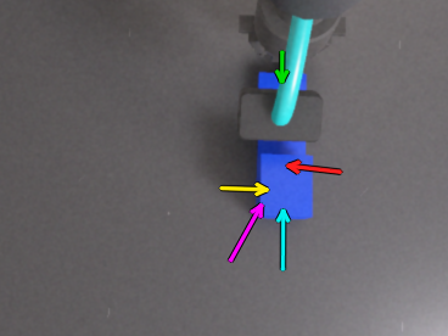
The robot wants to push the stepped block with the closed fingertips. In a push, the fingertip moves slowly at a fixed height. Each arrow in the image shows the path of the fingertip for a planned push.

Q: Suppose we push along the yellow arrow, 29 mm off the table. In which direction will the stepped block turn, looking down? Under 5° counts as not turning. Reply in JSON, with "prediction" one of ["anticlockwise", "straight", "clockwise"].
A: {"prediction": "anticlockwise"}
